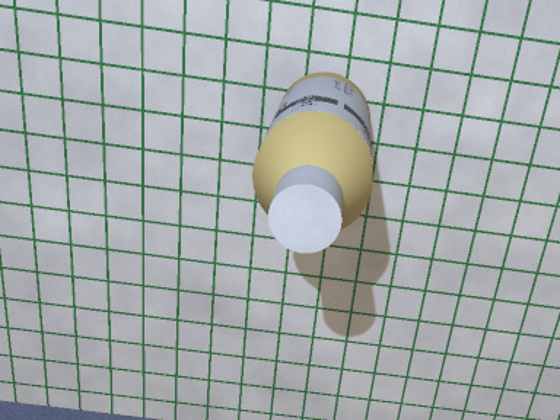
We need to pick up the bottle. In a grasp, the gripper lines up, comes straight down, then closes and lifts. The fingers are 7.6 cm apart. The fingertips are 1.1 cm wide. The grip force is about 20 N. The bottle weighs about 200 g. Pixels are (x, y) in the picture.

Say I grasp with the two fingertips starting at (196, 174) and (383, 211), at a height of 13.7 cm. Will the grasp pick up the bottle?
Yes
